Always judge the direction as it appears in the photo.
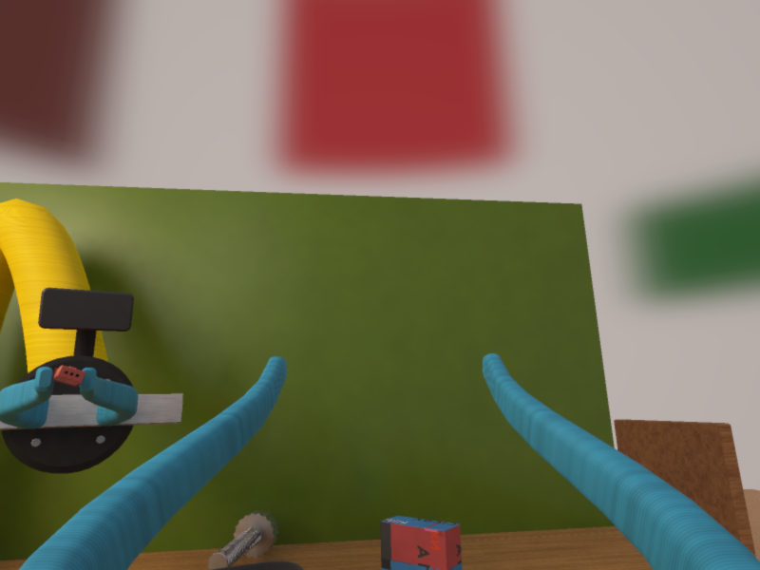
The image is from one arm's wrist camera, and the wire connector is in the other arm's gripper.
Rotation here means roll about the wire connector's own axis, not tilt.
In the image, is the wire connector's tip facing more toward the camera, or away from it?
Toward
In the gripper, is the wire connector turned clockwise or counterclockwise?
Clockwise
